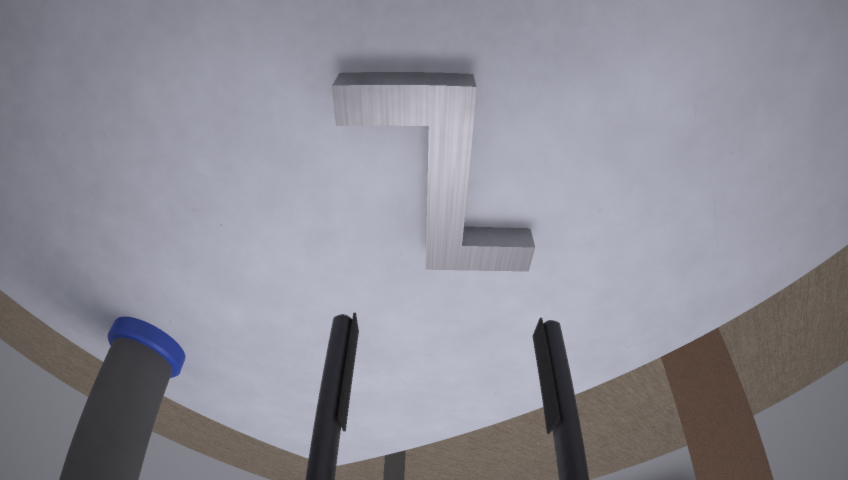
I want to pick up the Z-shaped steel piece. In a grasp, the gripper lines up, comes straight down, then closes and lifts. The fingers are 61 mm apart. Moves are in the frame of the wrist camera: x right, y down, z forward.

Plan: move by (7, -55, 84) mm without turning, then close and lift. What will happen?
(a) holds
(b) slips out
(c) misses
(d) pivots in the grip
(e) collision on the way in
a
